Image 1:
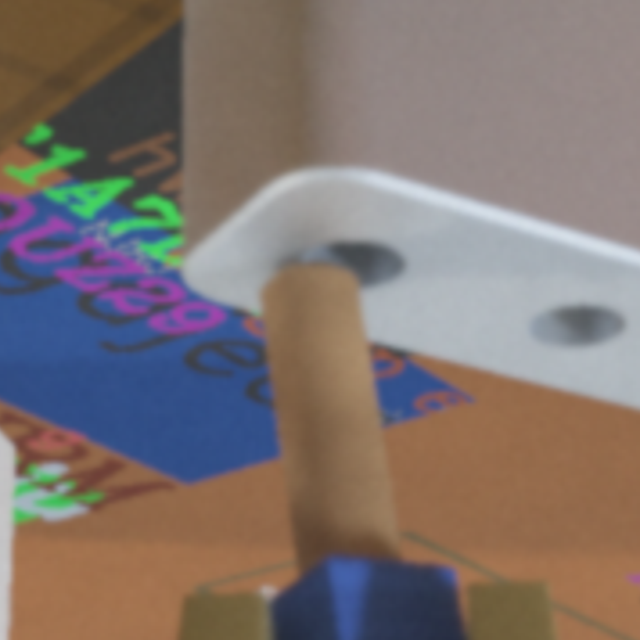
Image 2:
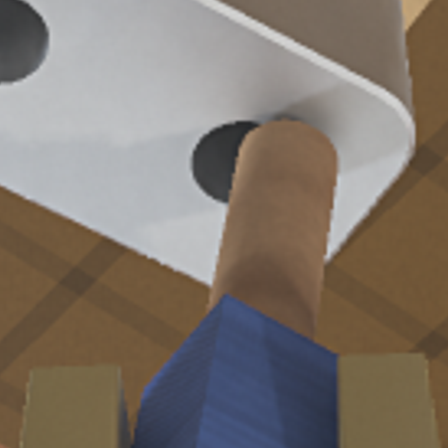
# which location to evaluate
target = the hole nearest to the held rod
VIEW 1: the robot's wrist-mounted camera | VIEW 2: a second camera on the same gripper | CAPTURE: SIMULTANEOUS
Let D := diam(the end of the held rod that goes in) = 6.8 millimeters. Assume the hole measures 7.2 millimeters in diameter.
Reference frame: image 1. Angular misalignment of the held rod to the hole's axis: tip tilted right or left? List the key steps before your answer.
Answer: Tip at (307, 279)
20 mm back along its center line: (348, 552)
If it were straight, that would be at (311, 557)
The difference has a component of 37.1 px right
At about 15.62 px/mm, that's 37.1 / 15.62 = 2.4 mm
Its back end leans asin(2.4 / 20) = 7° that way, so its tip points left
So: left

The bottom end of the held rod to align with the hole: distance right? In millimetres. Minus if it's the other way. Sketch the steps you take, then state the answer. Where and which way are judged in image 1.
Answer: Tip at (307, 279), hole at (352, 265)
Gap along the axis ≈ 0.4 mm
Pushed straight in, it lands at (307, 274)
Its miss has a component of 45.7 px left
Scale that way ≈ 14.83 px/mm
Offset = 45.7 / 14.83 = 3.1 mm
So: 3.1

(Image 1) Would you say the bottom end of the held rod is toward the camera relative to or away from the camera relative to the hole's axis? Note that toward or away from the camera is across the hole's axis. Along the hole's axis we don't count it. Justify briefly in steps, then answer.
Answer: Image 1: tip at (307, 279), hole at (352, 265)
Image 2: tip at (289, 153), hole at (243, 164)
Let g be the gap along the axis, d the offset away from image 1's camera, and s the offset to the right in image 1
s ≈ -3.1 mm
In image 1 it looks 0.9 mm out along the axis: 0.89 g + 0.46 d + 0.01 s = 0.9
In image 2 it looks -0.7 mm out along the axis: 0.59 g - 0.81 d - 0.01 s = -0.7
Solving: g = 0.4 mm, d = 1.2 mm
So: away
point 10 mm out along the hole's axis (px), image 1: (355, 401)
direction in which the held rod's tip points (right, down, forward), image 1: [-0.17, -0.91, 0.38]
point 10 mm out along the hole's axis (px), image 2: (244, 255)
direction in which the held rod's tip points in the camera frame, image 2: [0.07, -0.62, 0.78]
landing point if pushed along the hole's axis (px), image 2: (289, 150)
